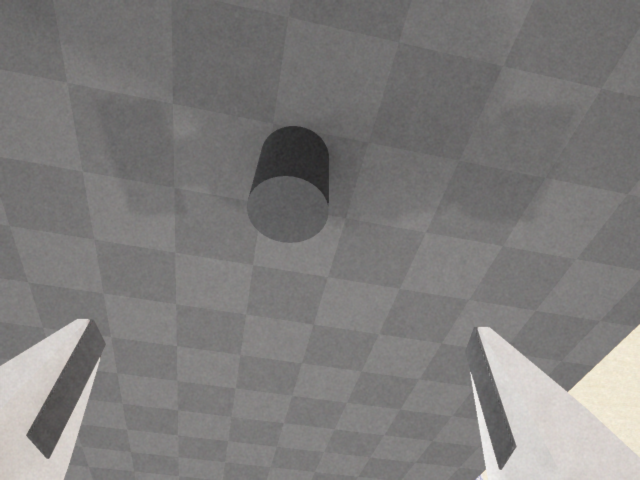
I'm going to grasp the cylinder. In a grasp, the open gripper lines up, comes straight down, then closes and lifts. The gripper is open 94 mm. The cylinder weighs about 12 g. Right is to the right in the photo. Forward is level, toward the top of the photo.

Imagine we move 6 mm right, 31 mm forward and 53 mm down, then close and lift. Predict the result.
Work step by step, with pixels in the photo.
Open fingertips: (160, 129) and (469, 134)
Their height above the table: 8 mm
Way in: clear.
The fingers overlap it by 23 mm from their tips.
Width at the pads: 21 mm
Once gripped, the pads press on it about 5° from head-on.
Weight: about 12 g
Center of mass: (291, 182), 10 mm horizontally from the middle of where it's gripped
The pads can hold that.
Answer: It's held firmly, and lifts cleanly.

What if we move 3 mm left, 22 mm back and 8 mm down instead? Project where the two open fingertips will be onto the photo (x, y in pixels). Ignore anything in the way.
(127, 357) and (437, 364)

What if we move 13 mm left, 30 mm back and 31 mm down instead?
(127, 316) and (391, 321)
